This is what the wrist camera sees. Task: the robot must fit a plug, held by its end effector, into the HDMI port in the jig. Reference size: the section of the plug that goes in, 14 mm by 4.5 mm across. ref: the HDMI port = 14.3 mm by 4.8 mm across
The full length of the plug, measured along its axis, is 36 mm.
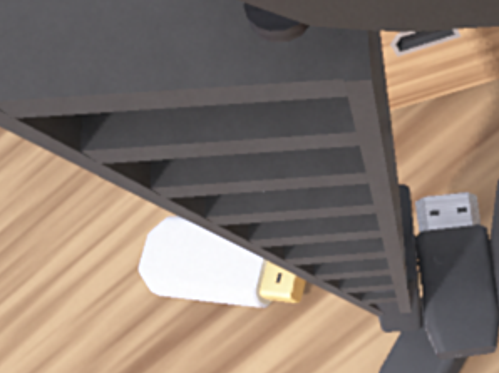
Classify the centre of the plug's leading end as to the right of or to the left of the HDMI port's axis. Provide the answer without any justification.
right
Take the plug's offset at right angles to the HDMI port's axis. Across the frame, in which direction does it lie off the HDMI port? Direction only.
right
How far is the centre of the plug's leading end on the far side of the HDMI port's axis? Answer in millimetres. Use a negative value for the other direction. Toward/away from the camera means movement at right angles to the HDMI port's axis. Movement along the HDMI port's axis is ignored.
3.7
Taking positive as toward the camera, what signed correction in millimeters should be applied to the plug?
+3.7 mm
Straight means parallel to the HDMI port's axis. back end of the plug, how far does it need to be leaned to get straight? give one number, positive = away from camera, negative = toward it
-3°
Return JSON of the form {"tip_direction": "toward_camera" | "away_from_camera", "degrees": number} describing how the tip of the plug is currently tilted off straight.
{"tip_direction": "toward_camera", "degrees": 3}
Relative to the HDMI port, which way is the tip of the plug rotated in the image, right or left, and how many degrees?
Left, 2 degrees
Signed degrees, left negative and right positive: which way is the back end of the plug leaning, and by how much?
+2°
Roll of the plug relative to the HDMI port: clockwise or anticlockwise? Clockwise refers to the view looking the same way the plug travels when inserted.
clockwise
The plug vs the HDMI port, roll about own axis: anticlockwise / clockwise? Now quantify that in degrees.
20 degrees clockwise
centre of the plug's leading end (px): (445, 198)
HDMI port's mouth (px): (423, 37)
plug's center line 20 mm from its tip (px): (457, 281)
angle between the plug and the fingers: 93 degrees
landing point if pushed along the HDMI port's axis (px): (430, 47)
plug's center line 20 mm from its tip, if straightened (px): (454, 279)
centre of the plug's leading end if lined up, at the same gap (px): (439, 190)
